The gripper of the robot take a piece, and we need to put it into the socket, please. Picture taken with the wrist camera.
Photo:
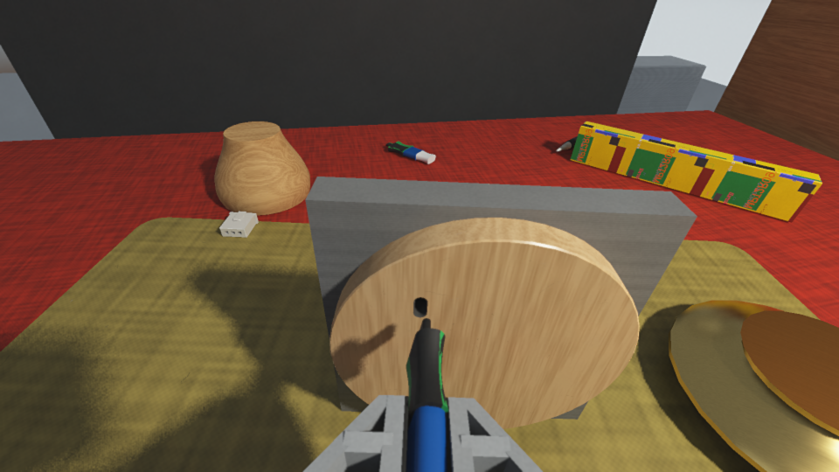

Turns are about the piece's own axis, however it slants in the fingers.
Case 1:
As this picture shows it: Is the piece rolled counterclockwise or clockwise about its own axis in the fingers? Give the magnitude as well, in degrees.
clockwise, 9°
